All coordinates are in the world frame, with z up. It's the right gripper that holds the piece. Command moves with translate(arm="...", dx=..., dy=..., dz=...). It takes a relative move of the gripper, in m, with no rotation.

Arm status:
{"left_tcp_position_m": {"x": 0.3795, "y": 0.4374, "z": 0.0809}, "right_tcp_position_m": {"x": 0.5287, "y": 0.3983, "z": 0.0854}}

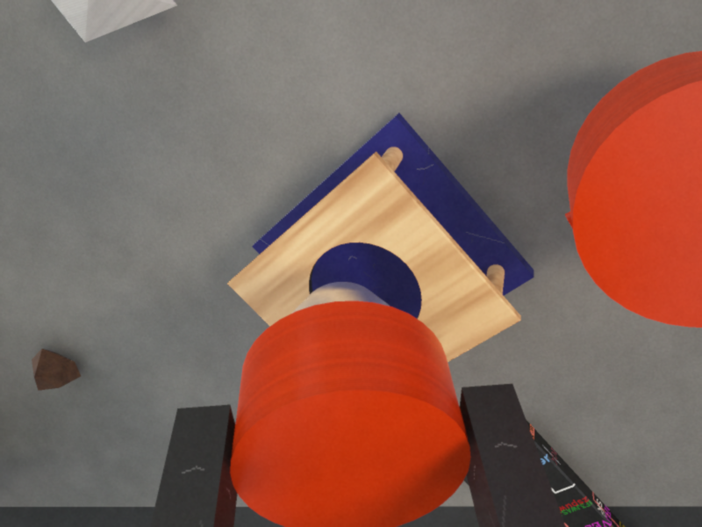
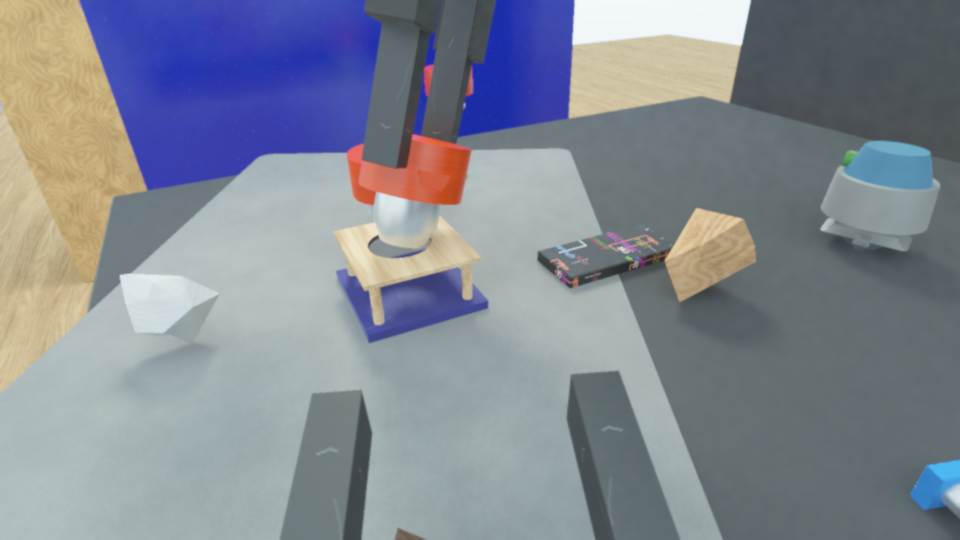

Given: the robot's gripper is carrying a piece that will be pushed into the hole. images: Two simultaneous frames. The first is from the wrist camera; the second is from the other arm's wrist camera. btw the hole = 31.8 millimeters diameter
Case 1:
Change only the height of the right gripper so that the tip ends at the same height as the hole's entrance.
translate(arm="right", dx=0.0000, dy=0.0000, dz=-0.0038)
